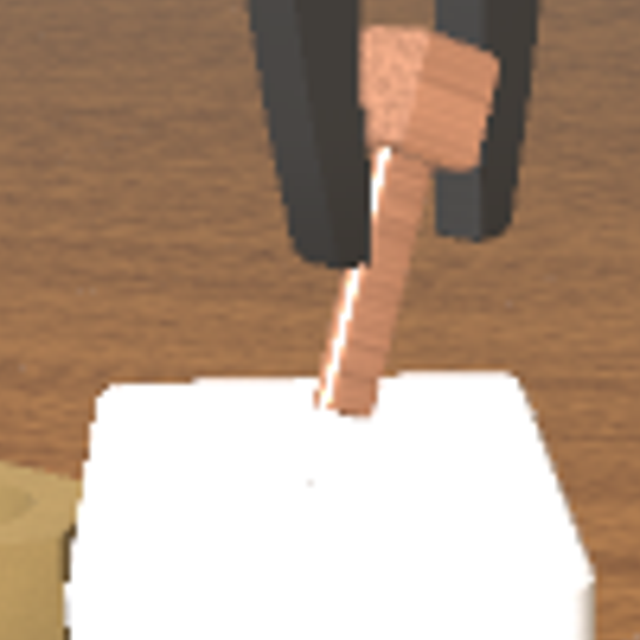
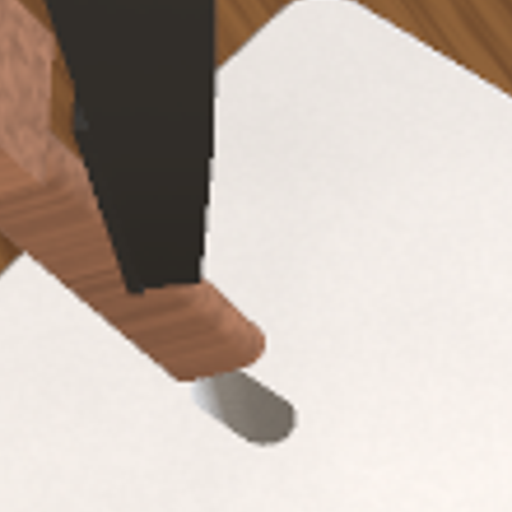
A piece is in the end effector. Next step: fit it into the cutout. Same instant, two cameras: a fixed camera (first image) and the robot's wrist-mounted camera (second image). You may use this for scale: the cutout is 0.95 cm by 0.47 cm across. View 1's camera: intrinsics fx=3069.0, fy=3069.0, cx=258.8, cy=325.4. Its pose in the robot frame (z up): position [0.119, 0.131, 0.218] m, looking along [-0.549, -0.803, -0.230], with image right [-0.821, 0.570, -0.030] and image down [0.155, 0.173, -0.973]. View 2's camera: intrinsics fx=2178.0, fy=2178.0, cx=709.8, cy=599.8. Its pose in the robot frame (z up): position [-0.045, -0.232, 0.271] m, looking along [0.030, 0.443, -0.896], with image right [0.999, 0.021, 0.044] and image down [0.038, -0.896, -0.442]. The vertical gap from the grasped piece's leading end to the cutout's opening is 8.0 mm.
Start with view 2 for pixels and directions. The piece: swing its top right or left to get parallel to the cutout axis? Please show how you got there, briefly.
Bottom at (220, 357)
20 mm back along its center line: (69, 222)
If it were straight, that would be at (174, 199)
The difference has a component of 107.9 px left
At about 14.87 px/mm, that's 107.9 / 14.87 = 7.3 mm
Its top leans asin(7.3 / 20) = 21° that way, so its bottom points right
Answer: Right

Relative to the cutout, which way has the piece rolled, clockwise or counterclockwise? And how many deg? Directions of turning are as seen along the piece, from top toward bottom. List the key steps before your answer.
Across its bottom, its midline runs from (178, 368) to (263, 346)
Matched to the cutout, that would run from (188, 339) to (253, 375)
So it's rolled about 39° counterclockwise
Answer: Counterclockwise, 39°

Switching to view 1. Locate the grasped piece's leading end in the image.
(342, 414)

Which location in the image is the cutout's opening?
(343, 484)

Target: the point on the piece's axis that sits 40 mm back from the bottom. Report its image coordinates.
(423, 72)

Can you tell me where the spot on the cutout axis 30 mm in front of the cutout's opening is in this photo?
(337, 226)

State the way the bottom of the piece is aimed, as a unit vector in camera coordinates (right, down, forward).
[-0.23, 0.97, -0.04]

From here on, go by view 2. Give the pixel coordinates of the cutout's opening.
(243, 404)

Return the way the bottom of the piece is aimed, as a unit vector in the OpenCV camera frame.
[0.32, 0.37, 0.87]

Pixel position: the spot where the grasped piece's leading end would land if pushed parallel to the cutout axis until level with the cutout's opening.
(236, 411)

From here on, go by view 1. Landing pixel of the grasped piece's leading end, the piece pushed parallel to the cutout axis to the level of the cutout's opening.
(343, 482)

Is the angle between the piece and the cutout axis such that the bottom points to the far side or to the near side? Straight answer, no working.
Near side

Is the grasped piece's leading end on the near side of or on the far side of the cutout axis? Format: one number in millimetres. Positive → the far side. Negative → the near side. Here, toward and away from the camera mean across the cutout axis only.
+0.8

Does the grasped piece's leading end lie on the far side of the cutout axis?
Yes
